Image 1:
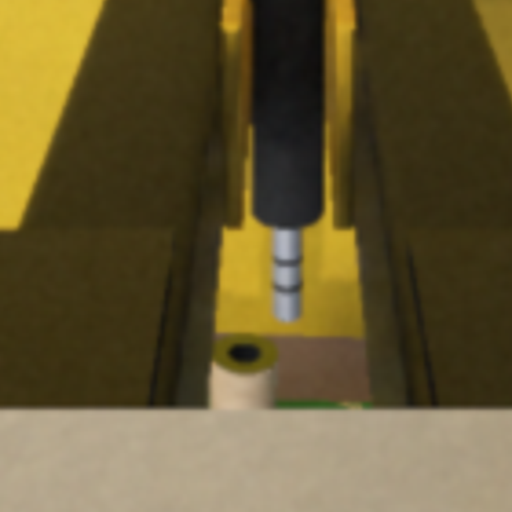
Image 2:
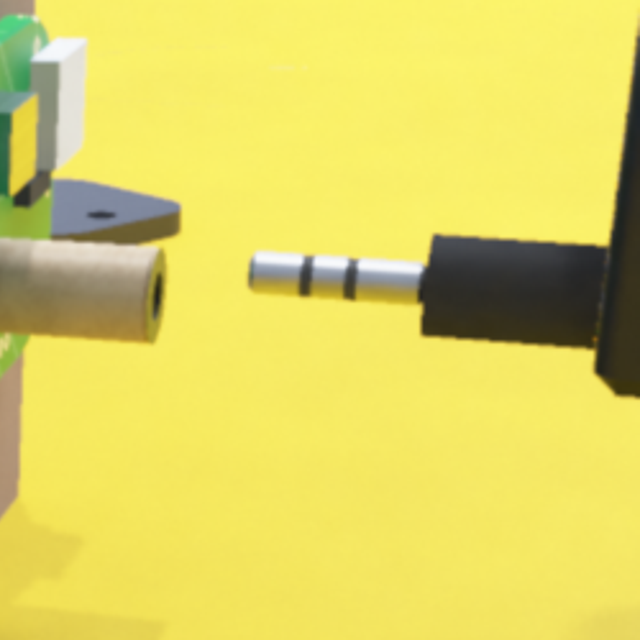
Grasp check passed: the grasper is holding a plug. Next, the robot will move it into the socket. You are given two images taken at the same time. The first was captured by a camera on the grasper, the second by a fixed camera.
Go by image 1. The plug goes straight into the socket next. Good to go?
No. Tilt the plug's rear end 2.2° to the right, pivoting on its leading end. Shift the plug 5.0 mm to the left and 3.9 mm away from the viewer. Then push it straight in.
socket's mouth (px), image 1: (244, 353)
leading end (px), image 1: (287, 316)
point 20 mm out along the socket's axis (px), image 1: (249, 211)
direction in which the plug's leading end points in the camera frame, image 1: [0.00, 0.93, 0.37]
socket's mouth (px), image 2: (156, 296)
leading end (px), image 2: (249, 272)
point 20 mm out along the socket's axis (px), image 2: (399, 313)
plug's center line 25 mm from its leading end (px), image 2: (571, 295)
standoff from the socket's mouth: 8.4 mm
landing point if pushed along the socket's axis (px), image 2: (146, 265)
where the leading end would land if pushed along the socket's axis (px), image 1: (285, 375)

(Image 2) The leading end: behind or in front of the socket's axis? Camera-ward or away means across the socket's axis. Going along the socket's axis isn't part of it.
in front
